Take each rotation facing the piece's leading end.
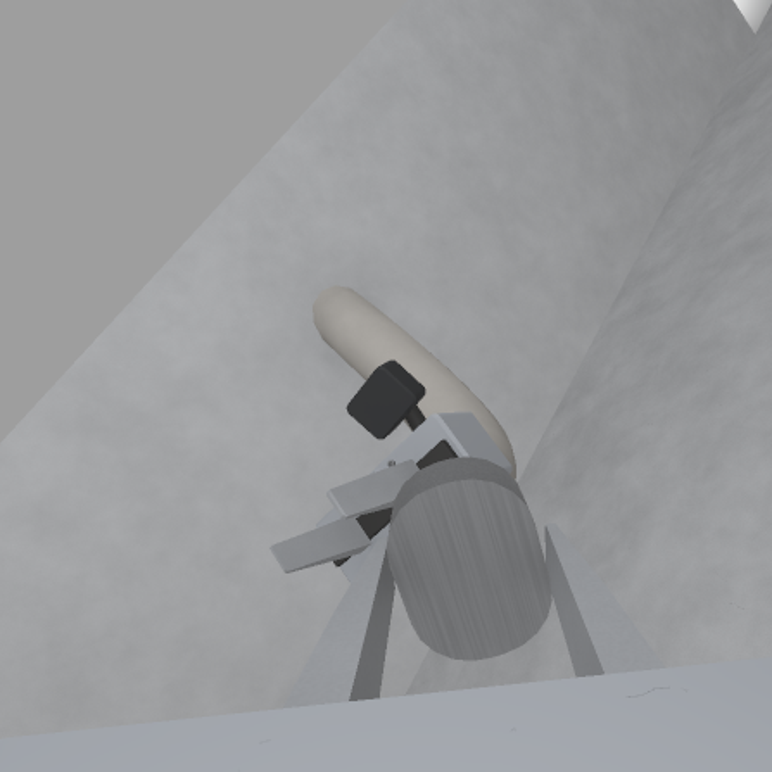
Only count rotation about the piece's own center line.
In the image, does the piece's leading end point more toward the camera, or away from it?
away
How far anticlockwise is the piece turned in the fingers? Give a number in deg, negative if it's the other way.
-12
